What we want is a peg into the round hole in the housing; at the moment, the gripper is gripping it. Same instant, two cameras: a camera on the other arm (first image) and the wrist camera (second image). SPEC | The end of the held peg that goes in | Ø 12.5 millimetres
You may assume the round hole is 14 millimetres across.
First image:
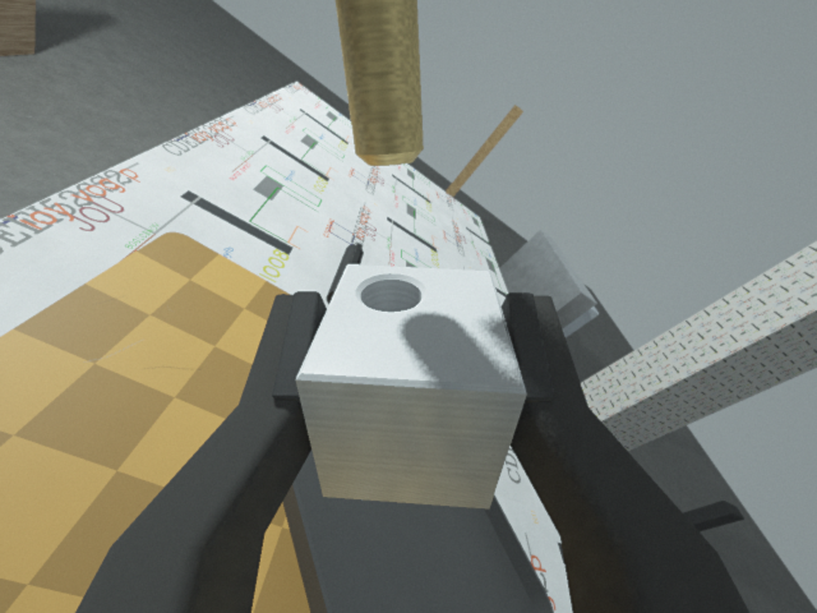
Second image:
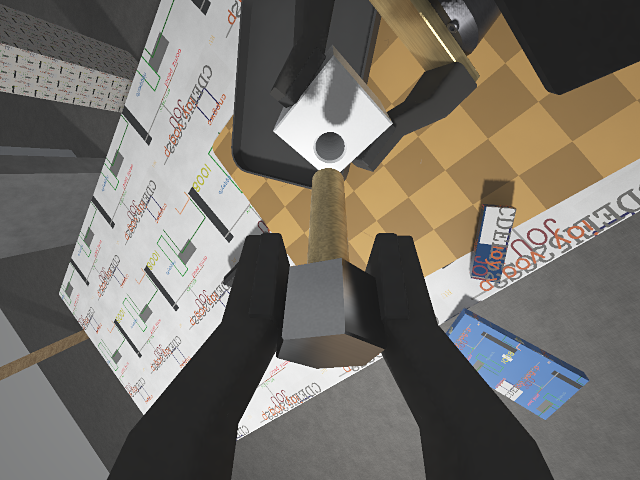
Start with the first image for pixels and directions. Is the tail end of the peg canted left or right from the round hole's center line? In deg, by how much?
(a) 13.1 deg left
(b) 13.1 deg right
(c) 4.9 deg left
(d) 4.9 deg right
c
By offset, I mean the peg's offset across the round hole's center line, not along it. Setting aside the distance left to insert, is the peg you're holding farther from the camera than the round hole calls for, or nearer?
Farther
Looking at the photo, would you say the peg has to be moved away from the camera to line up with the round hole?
No
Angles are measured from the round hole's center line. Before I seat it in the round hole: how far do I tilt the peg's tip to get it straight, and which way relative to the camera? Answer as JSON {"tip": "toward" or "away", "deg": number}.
{"tip": "away", "deg": 6.2}
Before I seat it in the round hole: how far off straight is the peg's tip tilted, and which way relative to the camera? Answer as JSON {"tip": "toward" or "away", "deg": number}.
{"tip": "toward", "deg": 6.2}
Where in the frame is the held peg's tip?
[390, 163]
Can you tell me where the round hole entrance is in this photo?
[391, 291]
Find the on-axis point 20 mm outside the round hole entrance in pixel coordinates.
[390, 203]
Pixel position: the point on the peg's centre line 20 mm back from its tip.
[378, 27]
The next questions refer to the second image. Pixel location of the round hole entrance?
[330, 147]
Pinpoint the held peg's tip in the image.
[327, 178]
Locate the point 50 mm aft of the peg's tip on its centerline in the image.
[328, 289]
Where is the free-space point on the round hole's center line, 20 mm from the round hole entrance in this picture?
[330, 166]
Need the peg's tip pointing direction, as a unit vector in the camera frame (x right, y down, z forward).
[0.02, -0.75, 0.66]
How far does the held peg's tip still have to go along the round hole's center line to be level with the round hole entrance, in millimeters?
27.1 mm
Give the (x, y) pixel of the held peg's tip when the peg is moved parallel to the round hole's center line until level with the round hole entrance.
[327, 150]
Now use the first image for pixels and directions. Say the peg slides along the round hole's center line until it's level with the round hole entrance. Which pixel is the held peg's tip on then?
[391, 287]
